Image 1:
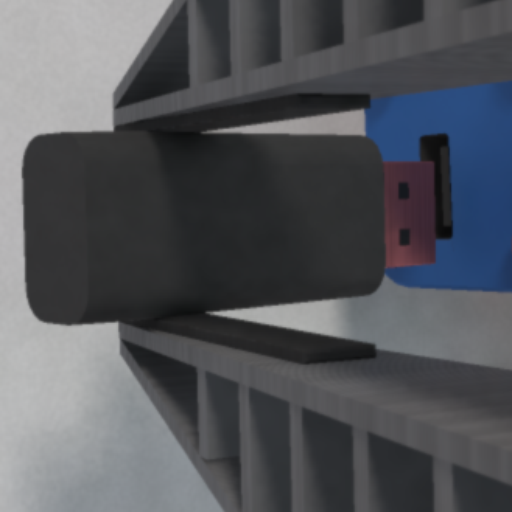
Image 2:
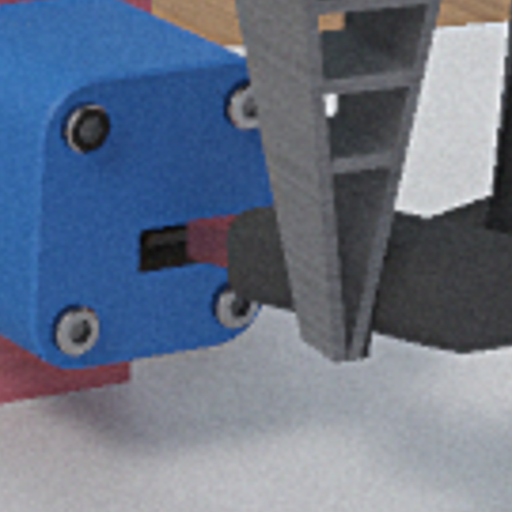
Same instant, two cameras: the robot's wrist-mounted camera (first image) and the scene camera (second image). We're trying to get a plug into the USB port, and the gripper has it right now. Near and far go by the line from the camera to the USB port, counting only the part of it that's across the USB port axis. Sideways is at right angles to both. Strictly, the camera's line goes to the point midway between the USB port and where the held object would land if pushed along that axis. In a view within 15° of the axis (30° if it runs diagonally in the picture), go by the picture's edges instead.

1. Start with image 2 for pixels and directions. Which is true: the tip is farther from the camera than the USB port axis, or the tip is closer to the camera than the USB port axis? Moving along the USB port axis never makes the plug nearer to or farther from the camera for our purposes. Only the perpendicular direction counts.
farther
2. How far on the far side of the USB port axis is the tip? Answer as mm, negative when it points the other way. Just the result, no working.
1.4
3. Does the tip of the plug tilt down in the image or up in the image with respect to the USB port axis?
down
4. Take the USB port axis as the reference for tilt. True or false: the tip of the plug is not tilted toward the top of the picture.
True
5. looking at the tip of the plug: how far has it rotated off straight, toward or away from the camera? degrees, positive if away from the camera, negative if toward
+5°
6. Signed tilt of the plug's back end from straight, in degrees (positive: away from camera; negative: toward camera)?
-5°
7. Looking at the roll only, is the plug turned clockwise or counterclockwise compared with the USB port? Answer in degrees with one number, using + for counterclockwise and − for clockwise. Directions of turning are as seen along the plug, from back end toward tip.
-1
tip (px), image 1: x=420, y=212
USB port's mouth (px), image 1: x=435, y=186
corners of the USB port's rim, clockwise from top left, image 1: x=418, y=135, x=448, y=132, x=453, y=239, x=423, y=239
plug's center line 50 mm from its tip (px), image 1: x=68, y=228
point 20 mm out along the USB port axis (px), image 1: x=300, y=192
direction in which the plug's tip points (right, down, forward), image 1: [0.78, -0.04, 0.62]
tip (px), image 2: x=230, y=233
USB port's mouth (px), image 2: x=185, y=244
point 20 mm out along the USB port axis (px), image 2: x=285, y=297
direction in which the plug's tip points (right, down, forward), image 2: [-0.45, -0.12, 0.88]
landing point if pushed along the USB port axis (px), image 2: x=207, y=222
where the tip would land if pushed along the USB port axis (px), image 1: x=450, y=211
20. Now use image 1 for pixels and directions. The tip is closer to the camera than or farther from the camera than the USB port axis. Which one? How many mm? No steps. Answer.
closer, 2.3 mm
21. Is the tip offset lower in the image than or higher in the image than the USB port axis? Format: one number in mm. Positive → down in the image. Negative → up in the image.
3.0
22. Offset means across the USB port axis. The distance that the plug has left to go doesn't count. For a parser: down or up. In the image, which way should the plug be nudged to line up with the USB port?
up
